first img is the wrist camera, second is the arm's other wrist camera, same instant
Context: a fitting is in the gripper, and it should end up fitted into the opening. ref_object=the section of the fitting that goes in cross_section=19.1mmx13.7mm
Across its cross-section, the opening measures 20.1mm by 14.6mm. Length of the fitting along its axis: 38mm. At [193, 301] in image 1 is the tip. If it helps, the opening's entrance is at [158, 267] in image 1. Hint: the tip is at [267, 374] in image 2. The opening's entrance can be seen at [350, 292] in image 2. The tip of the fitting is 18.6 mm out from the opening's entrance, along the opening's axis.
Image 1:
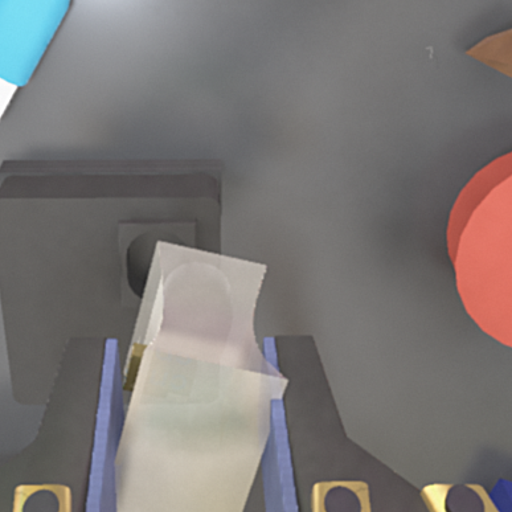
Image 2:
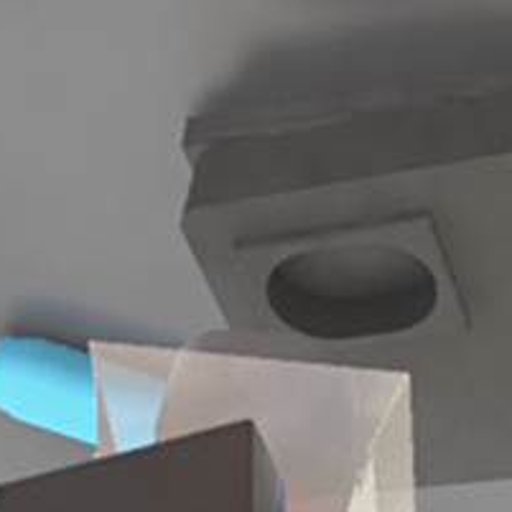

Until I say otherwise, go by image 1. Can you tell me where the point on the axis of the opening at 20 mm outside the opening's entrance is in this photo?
[153, 325]

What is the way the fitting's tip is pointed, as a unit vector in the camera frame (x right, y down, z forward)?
[0.01, -0.29, 0.96]

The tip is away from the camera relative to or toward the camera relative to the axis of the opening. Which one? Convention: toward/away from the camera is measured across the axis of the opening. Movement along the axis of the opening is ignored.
Toward

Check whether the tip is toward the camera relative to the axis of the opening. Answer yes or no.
Yes

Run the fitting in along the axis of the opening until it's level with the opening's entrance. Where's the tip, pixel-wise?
[193, 249]

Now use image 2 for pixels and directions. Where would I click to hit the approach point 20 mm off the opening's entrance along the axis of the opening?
[337, 432]

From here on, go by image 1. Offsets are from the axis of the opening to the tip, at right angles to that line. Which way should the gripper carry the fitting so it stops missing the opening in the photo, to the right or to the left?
It should carry it to the left.

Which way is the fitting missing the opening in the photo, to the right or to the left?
It's missing it to the right.

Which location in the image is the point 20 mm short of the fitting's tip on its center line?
[192, 367]

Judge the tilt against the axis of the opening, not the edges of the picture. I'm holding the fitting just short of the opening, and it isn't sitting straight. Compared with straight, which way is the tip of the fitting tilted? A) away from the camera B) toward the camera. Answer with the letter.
A

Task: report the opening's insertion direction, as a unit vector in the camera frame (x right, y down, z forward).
[0.00, -0.36, 0.93]

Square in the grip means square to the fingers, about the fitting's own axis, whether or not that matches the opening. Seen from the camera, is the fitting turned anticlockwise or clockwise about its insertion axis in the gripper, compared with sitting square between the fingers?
Clockwise

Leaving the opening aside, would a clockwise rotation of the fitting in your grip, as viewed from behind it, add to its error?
Yes

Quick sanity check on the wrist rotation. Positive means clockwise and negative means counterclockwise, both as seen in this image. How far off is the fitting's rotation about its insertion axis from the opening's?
14°

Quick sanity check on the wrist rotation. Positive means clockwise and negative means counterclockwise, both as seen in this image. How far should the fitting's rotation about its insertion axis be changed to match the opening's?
-14°

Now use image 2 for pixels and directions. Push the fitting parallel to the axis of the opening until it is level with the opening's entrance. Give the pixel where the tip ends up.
[287, 248]

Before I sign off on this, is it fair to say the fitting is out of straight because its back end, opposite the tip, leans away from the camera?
Yes

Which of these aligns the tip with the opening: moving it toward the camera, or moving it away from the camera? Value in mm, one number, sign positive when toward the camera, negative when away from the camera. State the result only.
-5.6

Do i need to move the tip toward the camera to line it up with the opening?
No
